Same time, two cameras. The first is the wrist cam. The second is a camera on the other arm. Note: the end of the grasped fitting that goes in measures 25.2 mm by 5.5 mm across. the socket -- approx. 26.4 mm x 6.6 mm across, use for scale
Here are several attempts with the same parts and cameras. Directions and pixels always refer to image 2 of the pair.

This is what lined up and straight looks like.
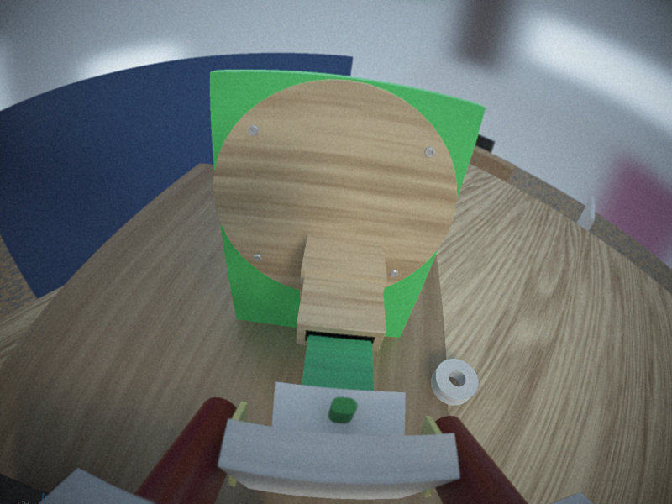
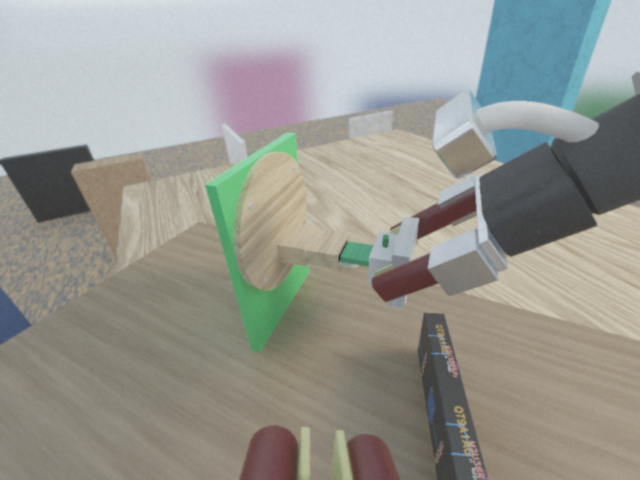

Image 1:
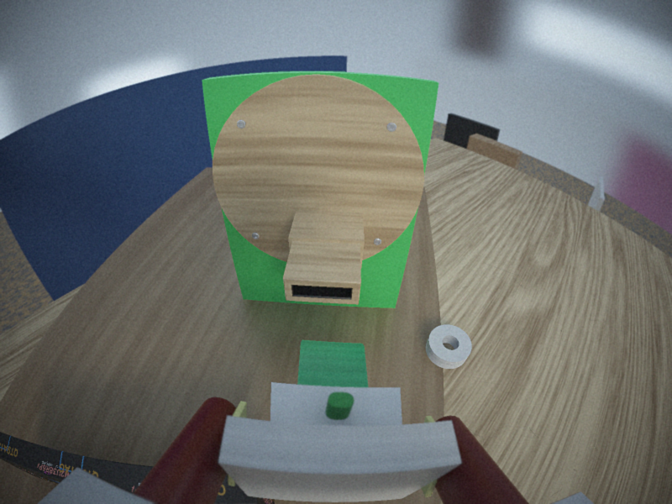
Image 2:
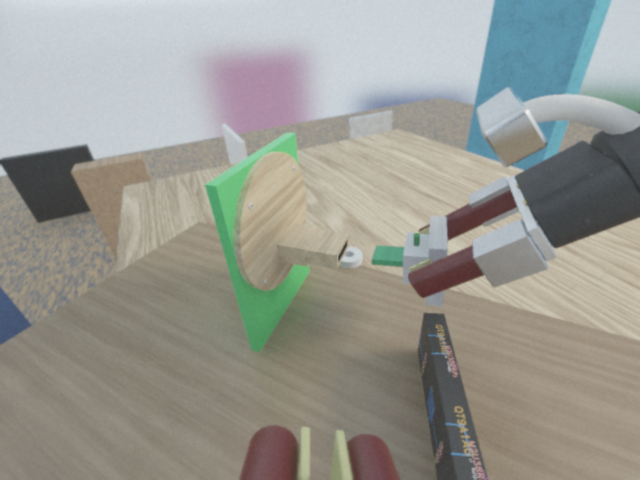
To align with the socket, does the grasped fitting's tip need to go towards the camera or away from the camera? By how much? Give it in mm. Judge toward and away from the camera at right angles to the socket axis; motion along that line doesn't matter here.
towards, 6.8 mm
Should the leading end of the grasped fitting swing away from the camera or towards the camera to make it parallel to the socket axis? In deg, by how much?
0 degrees
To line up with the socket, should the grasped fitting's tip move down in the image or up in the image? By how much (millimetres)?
down, 1.2 mm
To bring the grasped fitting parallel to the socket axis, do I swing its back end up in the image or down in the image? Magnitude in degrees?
down, 5 degrees
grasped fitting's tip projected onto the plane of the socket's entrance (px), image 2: (345, 249)
